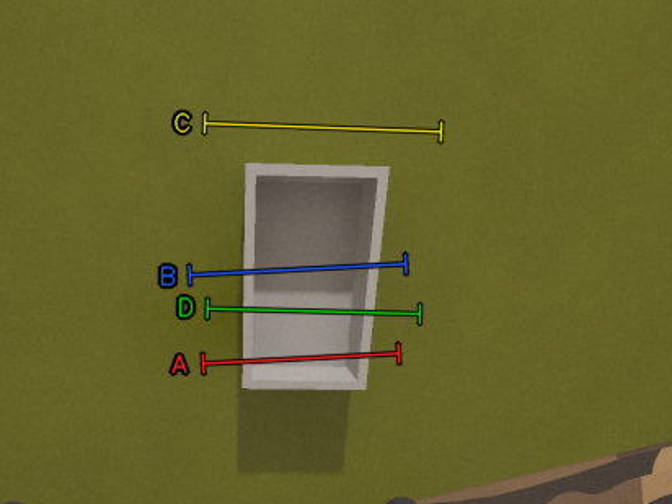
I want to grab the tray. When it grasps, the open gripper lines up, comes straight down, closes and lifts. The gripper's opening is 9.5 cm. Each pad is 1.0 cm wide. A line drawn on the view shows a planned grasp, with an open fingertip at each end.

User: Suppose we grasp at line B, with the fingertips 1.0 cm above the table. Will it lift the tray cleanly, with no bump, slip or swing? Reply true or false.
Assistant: true
